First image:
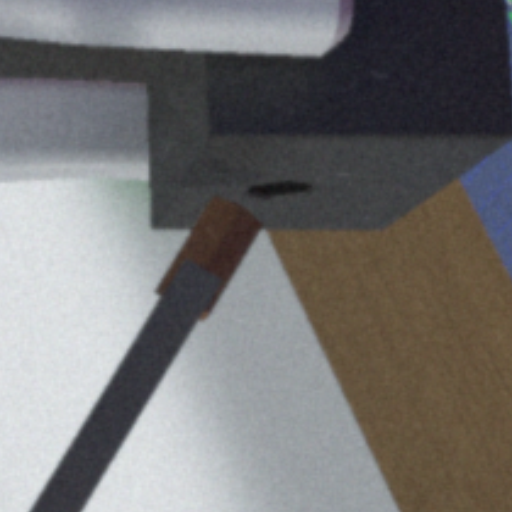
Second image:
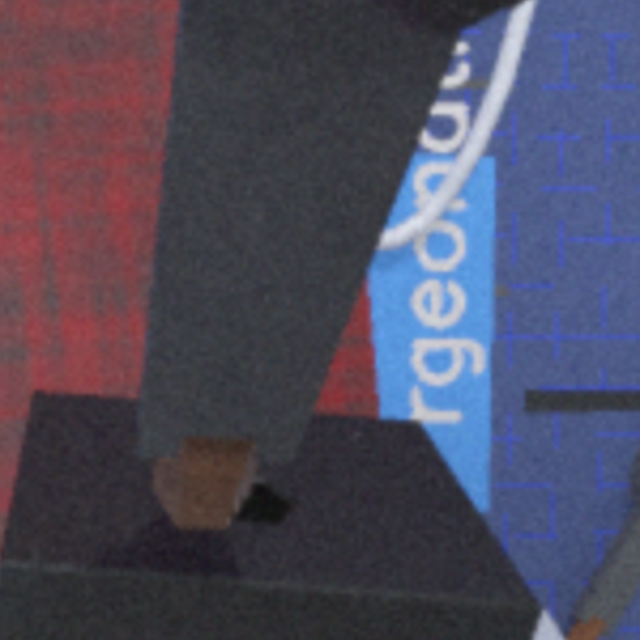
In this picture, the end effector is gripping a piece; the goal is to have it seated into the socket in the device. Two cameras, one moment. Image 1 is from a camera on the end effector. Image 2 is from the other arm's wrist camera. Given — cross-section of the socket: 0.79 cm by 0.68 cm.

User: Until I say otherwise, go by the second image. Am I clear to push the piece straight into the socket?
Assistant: No. Tilt the piece's back end 3° to the left and 32° away from the viewer, pivoting on its tip. Move the piece 3.7 mm to the right and 7.0 mm away from the viewer. Then push it straight in.

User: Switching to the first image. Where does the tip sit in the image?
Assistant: (235, 214)

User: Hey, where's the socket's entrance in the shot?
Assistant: (280, 190)

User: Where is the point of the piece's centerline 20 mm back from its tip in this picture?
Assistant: (142, 367)

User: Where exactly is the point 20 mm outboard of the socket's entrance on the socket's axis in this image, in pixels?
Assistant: (288, 365)

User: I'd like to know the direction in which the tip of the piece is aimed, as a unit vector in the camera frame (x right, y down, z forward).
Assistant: [0.53, -0.83, 0.18]

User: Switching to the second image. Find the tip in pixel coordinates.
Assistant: (200, 491)

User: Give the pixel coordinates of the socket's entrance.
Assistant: (246, 498)

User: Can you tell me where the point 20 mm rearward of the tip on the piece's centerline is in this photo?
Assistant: (237, 334)

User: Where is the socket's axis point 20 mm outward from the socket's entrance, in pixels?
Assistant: (284, 268)

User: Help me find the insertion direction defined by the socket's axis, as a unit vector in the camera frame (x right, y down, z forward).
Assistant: [-0.07, 0.91, 0.41]

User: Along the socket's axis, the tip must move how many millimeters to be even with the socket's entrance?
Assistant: 3.9 mm

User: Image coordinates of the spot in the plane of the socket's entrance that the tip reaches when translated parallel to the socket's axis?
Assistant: (193, 535)

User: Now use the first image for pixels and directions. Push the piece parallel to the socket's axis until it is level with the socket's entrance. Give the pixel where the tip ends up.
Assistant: (234, 179)

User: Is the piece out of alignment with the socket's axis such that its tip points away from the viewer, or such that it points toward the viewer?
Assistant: away

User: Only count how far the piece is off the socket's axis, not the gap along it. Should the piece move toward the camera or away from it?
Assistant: away

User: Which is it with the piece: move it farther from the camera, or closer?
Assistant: Move it farther from the camera, 6.2 mm.
